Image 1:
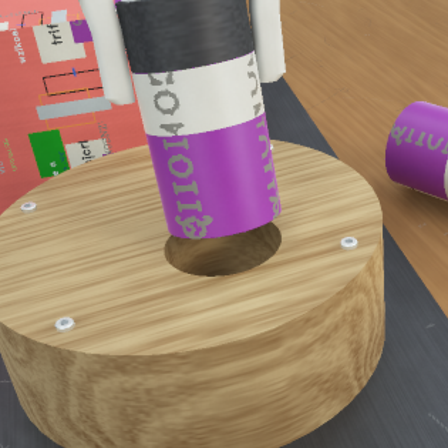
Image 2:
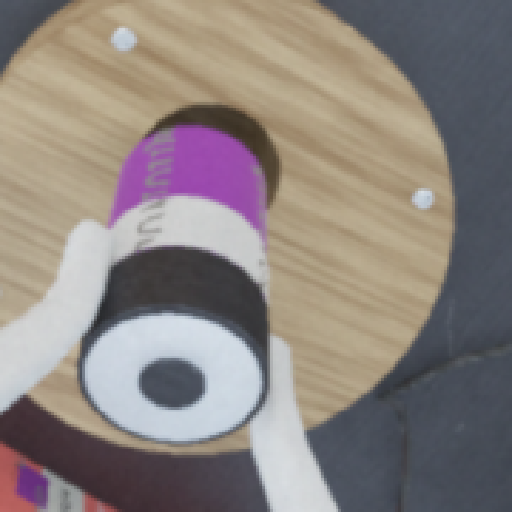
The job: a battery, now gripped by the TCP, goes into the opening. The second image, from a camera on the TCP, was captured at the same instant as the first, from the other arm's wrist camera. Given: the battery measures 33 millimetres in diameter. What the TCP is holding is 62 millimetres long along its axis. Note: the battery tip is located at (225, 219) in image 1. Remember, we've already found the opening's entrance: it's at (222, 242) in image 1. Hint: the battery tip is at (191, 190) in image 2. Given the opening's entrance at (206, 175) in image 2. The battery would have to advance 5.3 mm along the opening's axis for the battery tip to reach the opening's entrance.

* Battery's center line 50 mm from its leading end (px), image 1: (187, 36)
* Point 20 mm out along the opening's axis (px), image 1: (212, 180)
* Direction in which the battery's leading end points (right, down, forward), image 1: [0.15, 0.88, 0.44]
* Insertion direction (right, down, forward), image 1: [0.07, 0.77, 0.64]
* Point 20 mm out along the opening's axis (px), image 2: (214, 207)
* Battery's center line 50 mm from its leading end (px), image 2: (176, 339)
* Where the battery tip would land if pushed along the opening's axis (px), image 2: (190, 182)
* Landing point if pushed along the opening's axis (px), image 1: (227, 235)

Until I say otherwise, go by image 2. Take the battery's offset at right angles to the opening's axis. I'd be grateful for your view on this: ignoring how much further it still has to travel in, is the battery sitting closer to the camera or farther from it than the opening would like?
farther

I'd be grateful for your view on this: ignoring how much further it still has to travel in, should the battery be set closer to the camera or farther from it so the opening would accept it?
closer

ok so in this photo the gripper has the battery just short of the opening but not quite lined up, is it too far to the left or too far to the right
too far to the left

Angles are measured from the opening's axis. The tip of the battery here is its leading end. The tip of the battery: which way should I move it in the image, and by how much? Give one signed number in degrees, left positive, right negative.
9°

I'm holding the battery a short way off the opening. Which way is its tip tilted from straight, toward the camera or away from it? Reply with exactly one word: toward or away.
toward

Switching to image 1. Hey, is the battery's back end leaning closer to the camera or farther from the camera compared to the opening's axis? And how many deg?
Farther, 13°

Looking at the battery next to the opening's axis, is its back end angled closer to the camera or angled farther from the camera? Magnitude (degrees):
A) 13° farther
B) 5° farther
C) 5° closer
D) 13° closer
A
